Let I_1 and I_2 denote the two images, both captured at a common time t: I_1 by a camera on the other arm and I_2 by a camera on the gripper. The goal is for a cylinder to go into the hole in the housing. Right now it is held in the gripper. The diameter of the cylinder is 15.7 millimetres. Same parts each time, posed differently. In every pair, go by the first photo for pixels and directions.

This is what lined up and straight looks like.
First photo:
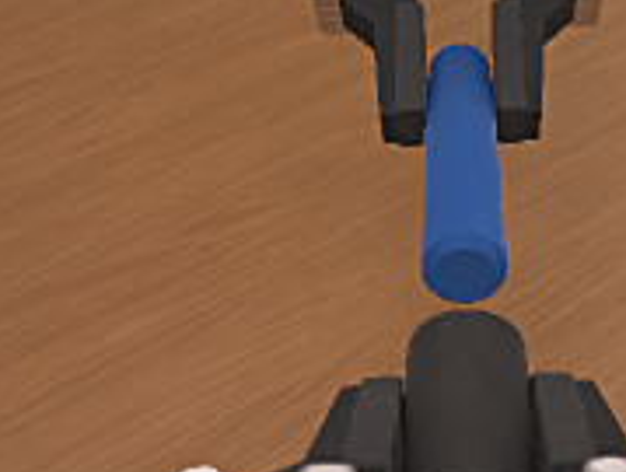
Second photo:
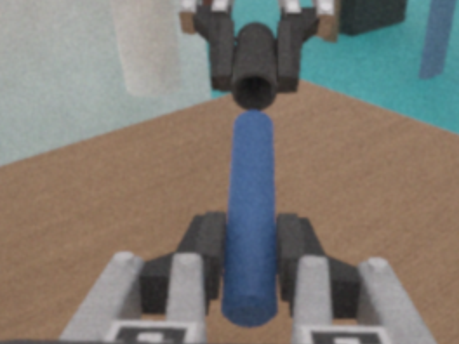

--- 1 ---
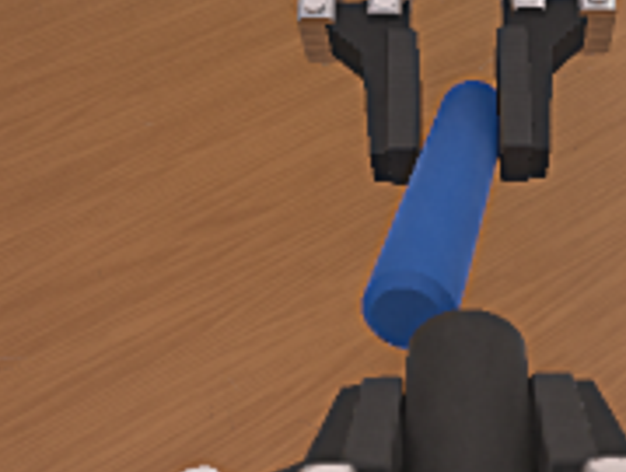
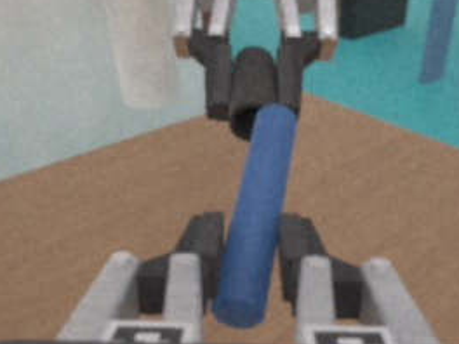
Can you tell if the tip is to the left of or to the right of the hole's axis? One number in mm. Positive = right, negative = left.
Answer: -9.7
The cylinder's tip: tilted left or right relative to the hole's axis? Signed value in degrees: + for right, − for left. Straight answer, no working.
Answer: -9
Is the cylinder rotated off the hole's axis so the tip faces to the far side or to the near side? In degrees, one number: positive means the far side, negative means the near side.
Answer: -4
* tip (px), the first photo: [406, 318]
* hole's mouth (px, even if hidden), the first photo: [466, 355]
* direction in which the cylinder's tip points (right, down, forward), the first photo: [-0.15, 0.60, -0.78]

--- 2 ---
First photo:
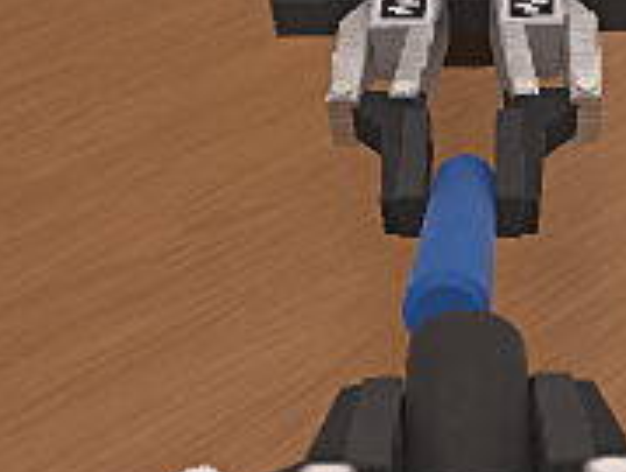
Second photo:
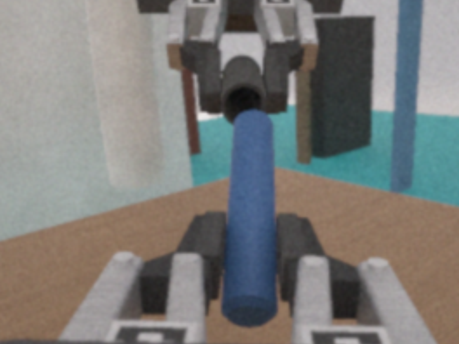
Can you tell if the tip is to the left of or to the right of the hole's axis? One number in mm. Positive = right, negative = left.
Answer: -3.3
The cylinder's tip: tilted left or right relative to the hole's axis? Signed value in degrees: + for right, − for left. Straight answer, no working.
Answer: -3
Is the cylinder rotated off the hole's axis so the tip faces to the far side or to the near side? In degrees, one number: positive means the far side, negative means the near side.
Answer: -15
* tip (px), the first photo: [446, 316]
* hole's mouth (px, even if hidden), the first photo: [466, 355]
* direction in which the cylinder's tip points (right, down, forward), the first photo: [-0.06, 0.45, -0.89]

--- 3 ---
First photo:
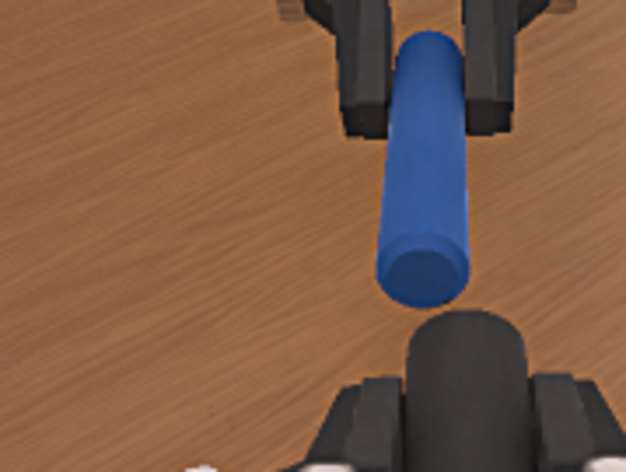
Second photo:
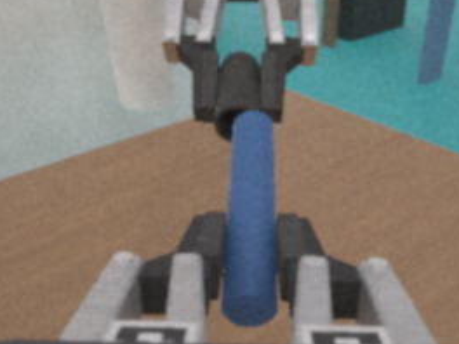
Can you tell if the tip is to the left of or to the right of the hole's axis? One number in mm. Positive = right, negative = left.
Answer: -7.2
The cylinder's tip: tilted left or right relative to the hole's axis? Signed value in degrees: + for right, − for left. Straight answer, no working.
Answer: 0
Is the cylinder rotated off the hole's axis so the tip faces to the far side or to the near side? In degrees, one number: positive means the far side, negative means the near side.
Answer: 0
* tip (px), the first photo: [422, 279]
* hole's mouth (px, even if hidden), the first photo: [466, 355]
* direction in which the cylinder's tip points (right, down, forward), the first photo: [0.00, 0.66, -0.75]
